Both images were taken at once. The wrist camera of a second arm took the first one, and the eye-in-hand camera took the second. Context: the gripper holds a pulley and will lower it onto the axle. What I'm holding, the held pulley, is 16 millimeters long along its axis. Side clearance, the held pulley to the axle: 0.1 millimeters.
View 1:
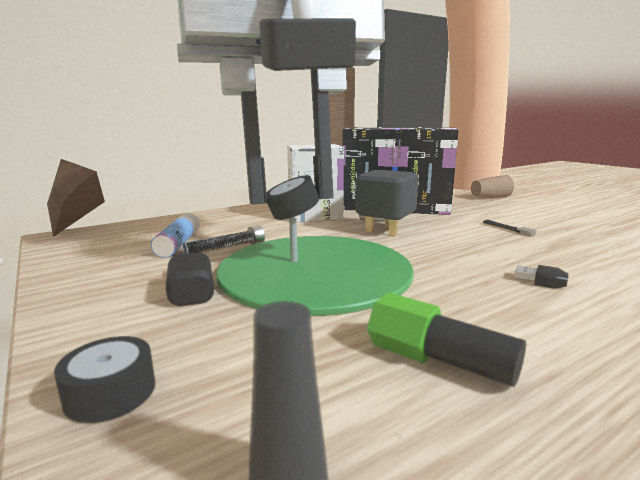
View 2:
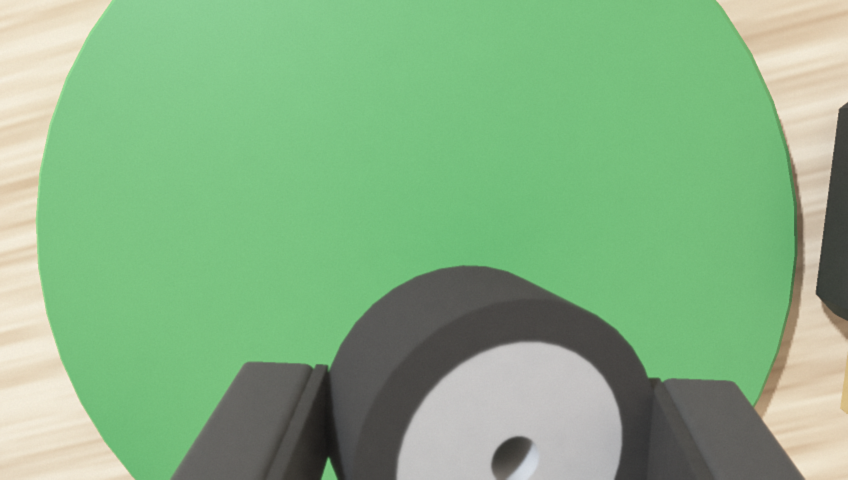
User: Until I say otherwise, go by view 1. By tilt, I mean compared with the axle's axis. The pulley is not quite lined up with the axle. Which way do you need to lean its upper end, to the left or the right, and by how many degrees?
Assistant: To the right, 21°

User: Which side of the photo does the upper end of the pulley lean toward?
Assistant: The left.

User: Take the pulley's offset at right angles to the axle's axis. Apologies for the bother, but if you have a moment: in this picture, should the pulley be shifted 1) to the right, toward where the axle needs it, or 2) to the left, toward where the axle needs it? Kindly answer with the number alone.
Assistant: 2

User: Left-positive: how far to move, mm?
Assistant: 2.8 mm

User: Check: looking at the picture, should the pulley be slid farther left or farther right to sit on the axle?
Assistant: Farther left

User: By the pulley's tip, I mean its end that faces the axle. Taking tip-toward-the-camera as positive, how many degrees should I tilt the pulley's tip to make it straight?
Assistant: 4 degrees

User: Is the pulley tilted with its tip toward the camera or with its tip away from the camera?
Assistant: It's tilted 4° with its tip away from the camera.
